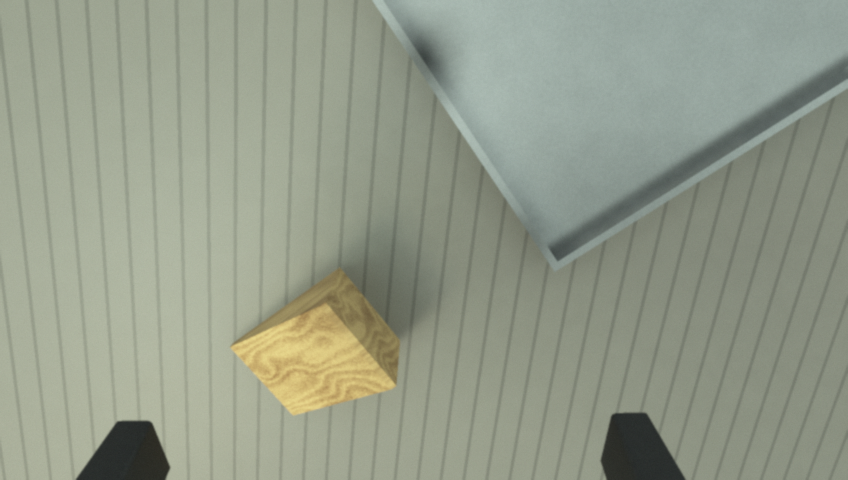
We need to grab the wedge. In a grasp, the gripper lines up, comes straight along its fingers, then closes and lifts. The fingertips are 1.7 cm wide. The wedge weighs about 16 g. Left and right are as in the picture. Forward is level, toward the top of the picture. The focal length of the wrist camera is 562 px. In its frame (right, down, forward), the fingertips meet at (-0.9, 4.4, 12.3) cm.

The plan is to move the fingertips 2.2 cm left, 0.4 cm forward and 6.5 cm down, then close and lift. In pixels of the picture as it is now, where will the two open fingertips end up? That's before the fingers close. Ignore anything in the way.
(181, 305) and (477, 300)

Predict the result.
It slips out as the fingers close.

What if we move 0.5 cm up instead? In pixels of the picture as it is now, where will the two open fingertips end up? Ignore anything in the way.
(151, 461) and (612, 454)
